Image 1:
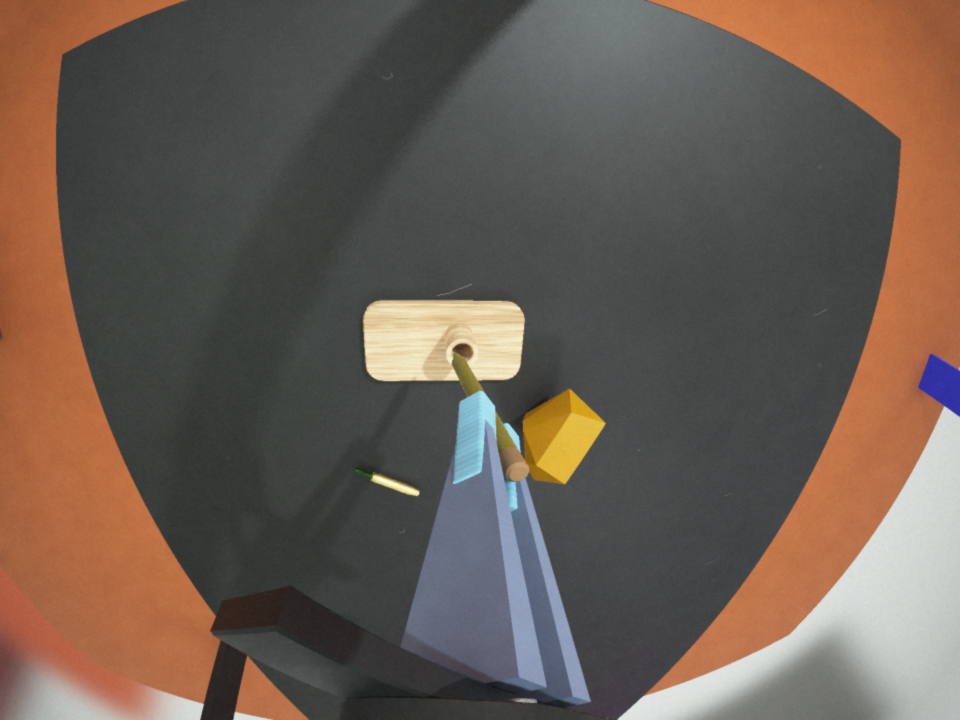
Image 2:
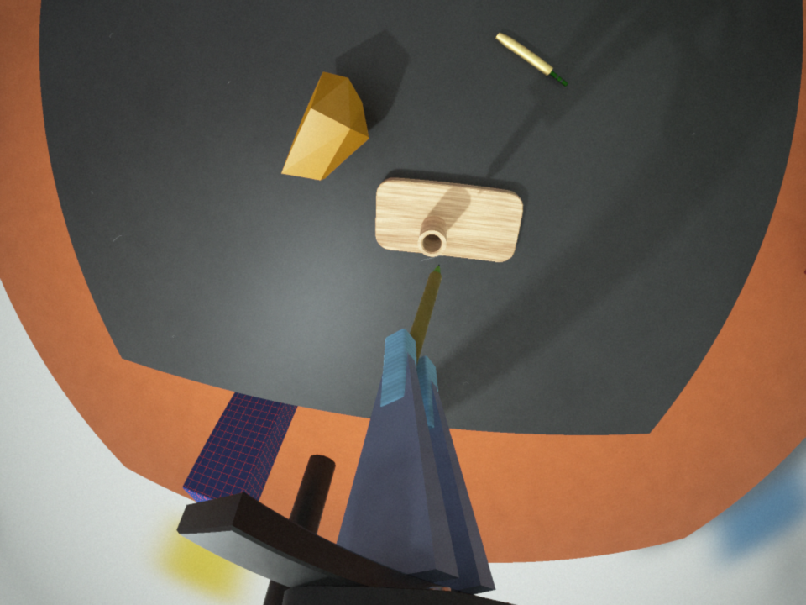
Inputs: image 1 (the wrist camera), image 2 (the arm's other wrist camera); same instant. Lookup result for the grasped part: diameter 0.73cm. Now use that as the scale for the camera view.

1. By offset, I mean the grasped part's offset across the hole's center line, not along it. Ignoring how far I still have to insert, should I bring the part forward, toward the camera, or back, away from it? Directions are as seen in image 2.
I should bring it forward.
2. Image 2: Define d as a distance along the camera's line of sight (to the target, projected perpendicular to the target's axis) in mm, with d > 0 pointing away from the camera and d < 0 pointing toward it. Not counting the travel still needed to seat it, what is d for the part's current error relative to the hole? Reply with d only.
6.5
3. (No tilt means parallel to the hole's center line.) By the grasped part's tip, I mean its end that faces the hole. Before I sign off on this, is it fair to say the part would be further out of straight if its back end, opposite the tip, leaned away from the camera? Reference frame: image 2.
Yes
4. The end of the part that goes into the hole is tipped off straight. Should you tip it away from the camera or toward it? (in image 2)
away
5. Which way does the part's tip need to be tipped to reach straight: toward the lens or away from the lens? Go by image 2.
Away from the lens, by 4°.
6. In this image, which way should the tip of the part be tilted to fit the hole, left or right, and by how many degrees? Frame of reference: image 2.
Left, 6 degrees
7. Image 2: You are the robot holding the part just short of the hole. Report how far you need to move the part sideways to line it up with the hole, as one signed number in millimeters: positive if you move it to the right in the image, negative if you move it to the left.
-5.6 mm
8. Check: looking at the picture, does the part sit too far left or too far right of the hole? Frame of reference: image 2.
Too far right
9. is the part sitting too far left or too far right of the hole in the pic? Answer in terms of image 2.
too far right
